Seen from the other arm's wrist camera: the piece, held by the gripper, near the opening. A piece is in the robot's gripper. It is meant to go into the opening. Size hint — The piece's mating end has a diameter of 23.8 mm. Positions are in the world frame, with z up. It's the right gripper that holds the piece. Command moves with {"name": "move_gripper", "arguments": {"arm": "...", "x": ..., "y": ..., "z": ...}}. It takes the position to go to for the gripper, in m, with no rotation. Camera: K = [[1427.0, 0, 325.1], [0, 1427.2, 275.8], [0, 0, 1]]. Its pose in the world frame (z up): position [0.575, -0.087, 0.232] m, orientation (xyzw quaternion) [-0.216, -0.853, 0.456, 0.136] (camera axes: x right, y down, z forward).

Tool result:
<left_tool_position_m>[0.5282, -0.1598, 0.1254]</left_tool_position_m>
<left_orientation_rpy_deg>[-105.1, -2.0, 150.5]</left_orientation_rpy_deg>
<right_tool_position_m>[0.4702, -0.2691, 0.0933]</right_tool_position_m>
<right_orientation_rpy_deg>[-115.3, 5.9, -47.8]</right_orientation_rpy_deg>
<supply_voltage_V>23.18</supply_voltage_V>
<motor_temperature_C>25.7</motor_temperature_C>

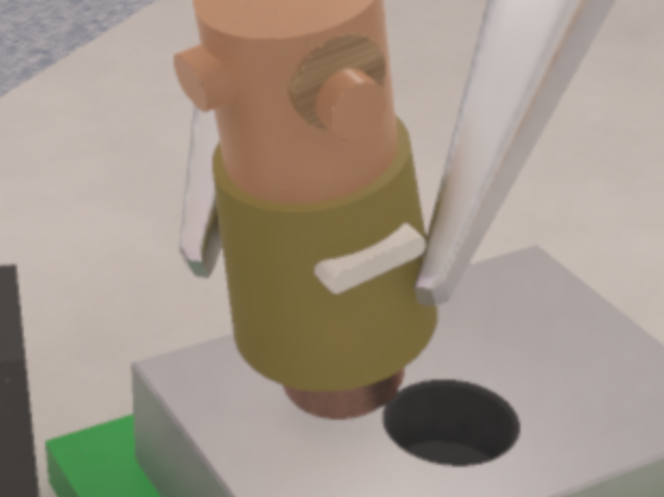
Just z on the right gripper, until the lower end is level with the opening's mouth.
{"name": "move_gripper", "arguments": {"arm": "right", "x": 0.4702, "y": -0.2691, "z": 0.0882}}
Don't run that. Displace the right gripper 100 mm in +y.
{"name": "move_gripper", "arguments": {"arm": "right", "x": 0.4702, "y": -0.1691, "z": 0.0933}}
